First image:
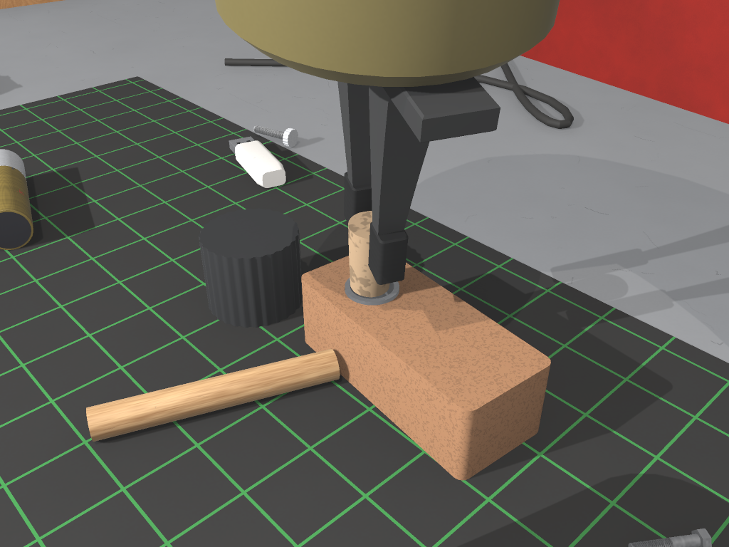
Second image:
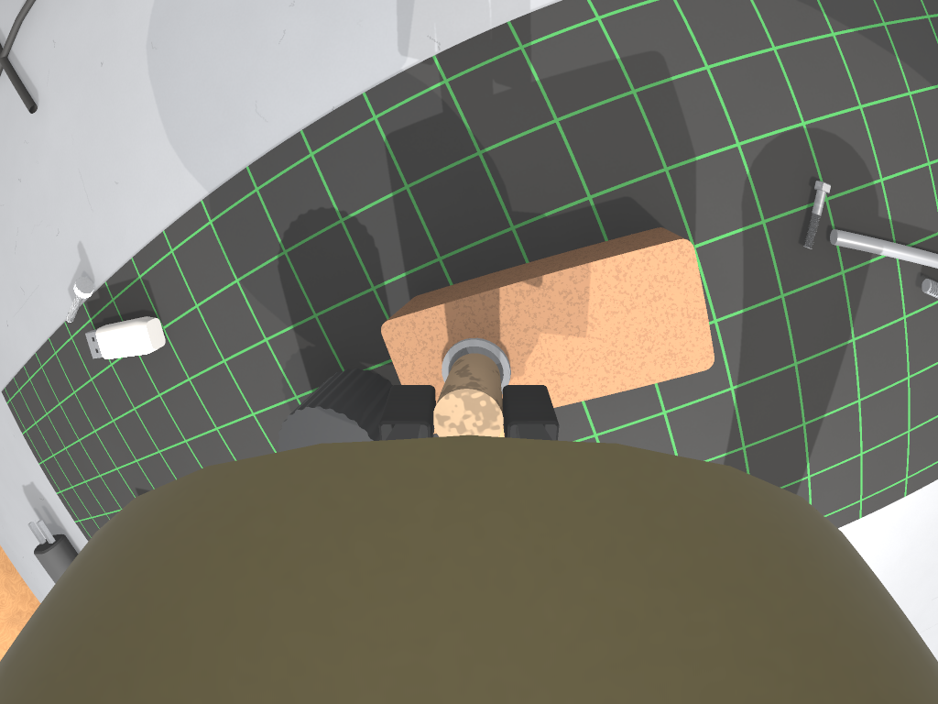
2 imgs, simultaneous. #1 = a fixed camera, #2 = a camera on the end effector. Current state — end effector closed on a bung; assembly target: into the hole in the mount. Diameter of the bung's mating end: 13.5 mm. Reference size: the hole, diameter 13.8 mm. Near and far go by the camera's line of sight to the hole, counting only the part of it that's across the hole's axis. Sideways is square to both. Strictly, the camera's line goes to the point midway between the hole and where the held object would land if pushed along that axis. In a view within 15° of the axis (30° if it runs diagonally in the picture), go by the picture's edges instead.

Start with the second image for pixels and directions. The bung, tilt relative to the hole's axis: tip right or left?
Left
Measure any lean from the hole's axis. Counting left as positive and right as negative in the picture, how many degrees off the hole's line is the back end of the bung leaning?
-6°
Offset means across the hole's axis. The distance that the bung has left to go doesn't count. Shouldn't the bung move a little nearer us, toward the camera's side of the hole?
Yes
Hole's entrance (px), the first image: [372, 285]
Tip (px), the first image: [369, 284]
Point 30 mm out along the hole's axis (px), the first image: [372, 200]
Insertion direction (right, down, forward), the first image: [0.00, 0.83, 0.55]
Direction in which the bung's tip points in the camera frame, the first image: [-0.03, 0.77, 0.63]
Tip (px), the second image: [475, 376]
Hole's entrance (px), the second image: [475, 372]
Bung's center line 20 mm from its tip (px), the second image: [468, 414]
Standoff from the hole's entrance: 0.8 mm
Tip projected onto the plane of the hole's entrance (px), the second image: [475, 375]
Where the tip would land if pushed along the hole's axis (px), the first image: [369, 286]
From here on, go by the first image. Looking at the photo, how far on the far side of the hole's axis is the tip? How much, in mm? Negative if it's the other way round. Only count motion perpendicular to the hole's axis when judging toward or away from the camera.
-0.2
